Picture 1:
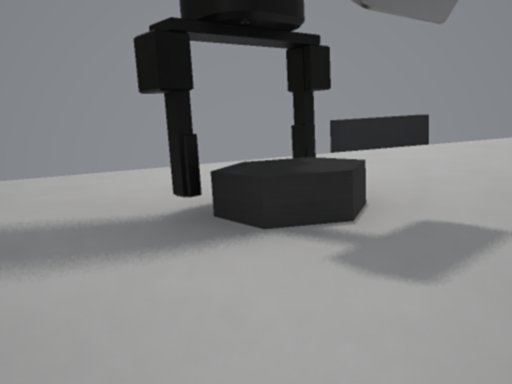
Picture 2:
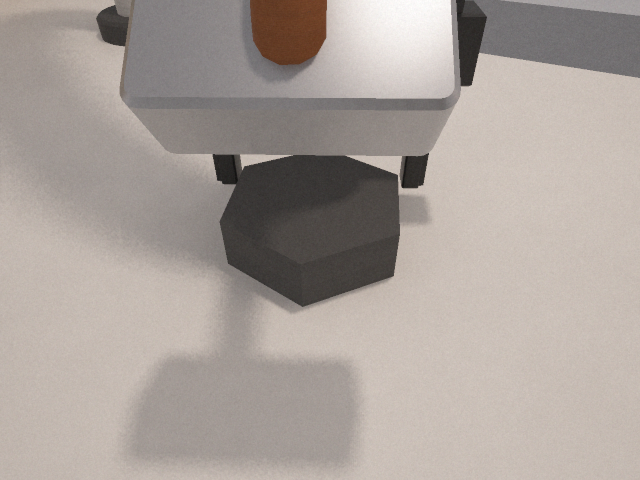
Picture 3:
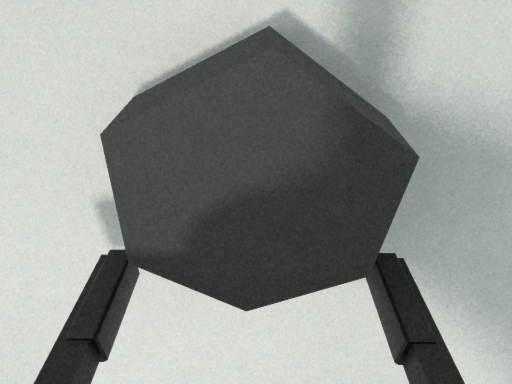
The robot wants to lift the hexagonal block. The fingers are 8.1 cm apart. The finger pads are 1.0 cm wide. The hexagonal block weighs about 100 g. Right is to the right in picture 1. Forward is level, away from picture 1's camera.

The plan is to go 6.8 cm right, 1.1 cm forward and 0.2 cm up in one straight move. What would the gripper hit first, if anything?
The hexagonal block
